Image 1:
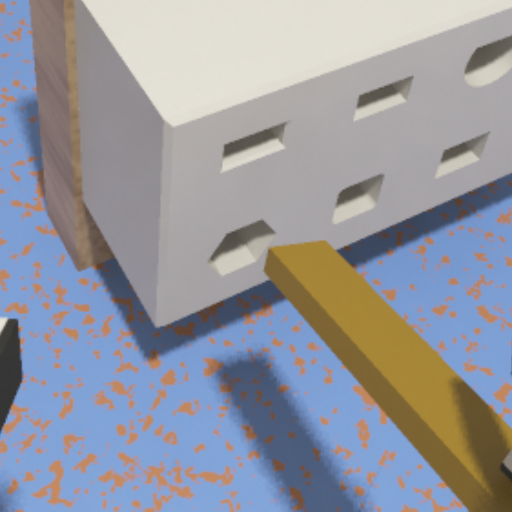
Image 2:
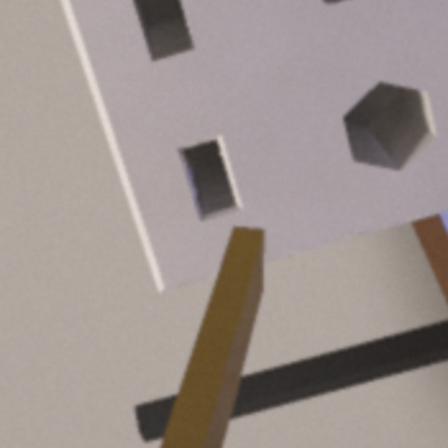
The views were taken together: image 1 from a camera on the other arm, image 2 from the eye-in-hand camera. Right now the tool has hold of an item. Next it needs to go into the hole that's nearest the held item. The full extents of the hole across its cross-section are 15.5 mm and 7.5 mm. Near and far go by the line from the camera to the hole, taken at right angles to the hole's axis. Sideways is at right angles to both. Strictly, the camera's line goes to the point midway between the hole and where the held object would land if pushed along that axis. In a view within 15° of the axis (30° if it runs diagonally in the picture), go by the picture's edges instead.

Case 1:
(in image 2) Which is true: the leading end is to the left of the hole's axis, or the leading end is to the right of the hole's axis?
right
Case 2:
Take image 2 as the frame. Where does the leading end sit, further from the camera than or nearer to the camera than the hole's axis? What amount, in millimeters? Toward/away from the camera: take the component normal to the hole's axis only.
6.3 mm further
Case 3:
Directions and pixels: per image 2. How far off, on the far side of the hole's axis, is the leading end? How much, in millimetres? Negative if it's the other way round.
6.3
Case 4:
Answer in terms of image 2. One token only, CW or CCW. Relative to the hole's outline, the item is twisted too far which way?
CW
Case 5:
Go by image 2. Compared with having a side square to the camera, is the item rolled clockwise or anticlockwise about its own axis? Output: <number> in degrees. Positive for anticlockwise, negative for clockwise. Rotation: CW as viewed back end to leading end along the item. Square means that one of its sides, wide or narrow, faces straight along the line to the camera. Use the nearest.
13
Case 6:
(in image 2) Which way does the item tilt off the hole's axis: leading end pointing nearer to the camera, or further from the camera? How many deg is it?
3° nearer
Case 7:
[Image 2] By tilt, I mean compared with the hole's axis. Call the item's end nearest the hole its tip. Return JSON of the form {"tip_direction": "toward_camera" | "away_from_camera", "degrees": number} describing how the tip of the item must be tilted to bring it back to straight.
{"tip_direction": "away_from_camera", "degrees": 3}
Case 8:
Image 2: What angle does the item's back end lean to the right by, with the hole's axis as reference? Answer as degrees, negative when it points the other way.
-17
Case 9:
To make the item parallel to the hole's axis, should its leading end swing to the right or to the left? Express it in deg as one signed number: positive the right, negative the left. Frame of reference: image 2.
-17
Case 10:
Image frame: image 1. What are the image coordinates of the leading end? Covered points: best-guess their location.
(293, 254)
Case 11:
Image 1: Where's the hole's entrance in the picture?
(255, 146)
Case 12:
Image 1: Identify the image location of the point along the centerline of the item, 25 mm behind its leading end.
(361, 327)
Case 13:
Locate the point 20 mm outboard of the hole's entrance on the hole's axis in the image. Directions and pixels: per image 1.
(304, 210)
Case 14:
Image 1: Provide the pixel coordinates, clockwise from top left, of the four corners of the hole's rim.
(226, 146), (287, 123), (283, 146), (223, 169)
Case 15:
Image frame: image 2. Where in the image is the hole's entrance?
(210, 179)
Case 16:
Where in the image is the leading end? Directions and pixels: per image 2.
(248, 257)
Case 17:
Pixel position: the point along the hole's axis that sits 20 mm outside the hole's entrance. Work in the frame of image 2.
(220, 217)
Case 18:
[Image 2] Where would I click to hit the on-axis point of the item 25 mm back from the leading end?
(225, 338)
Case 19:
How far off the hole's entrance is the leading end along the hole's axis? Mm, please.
26.7 mm
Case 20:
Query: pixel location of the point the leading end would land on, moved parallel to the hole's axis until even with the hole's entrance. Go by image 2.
(232, 202)
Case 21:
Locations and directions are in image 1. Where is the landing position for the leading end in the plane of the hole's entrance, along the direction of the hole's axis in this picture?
(229, 164)
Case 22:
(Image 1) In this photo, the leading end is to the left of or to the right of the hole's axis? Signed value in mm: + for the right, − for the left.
-7.0
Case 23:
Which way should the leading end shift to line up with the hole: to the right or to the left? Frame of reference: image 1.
right
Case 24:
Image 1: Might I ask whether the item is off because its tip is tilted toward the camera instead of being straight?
No
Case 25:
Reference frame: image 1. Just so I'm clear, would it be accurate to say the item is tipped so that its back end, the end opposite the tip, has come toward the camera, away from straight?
Yes
